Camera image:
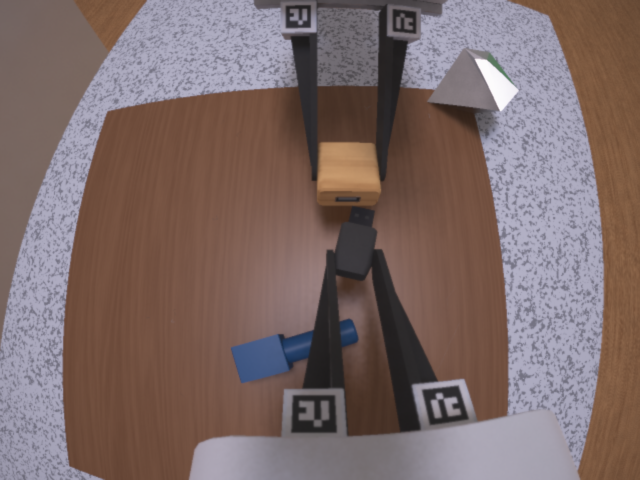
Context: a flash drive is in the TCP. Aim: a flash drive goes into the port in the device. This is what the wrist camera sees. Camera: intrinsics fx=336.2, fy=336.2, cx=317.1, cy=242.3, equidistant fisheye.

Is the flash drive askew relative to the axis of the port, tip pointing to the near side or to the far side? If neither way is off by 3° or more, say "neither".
Far side

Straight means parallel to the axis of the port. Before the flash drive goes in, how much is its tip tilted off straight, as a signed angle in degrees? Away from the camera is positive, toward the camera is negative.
+13°
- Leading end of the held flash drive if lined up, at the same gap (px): (348, 212)
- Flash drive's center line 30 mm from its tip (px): (352, 260)
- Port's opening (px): (347, 199)
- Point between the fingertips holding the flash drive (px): (352, 257)
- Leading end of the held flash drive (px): (363, 210)
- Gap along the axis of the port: 8 mm
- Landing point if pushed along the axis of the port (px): (362, 197)
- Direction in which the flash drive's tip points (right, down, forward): [0.24, -0.82, 0.52]

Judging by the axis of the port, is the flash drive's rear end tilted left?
Yes

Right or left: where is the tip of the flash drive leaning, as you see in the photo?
right
